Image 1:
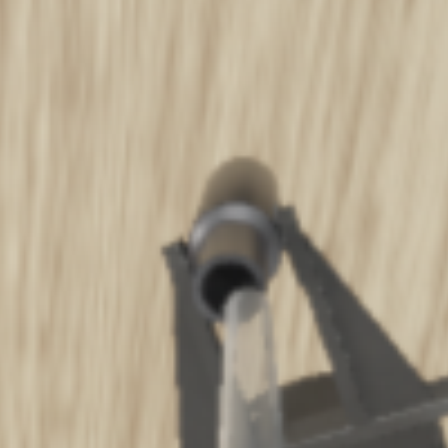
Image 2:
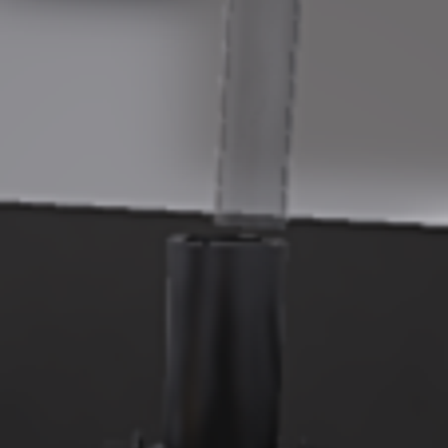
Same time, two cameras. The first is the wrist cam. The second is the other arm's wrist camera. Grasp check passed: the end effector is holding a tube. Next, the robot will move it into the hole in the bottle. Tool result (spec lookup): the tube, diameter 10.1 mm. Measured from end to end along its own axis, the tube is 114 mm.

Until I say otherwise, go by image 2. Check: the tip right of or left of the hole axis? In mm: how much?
3.0 mm right

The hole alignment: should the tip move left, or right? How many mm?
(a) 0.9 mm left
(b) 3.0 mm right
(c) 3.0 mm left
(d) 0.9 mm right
c

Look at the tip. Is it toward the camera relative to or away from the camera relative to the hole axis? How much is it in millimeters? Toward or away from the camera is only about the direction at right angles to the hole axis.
5.2 mm toward

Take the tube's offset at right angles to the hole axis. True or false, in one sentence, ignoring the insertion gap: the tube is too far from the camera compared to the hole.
False, it is not too far from the camera.
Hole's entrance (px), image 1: (229, 289)
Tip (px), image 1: (249, 310)
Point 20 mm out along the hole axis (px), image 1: (225, 318)
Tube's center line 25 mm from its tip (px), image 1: (249, 348)
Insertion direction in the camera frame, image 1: [0.00, -0.36, 0.93]
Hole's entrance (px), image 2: (227, 240)
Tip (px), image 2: (249, 224)
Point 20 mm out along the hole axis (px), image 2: (232, 98)
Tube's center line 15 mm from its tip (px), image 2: (256, 113)
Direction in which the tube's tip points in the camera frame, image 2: [-0.06, 0.98, 0.18]
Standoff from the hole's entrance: 2.7 mm
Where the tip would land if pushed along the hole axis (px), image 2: (248, 244)
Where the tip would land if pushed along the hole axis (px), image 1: (249, 306)

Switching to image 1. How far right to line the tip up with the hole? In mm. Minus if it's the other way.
-4.8
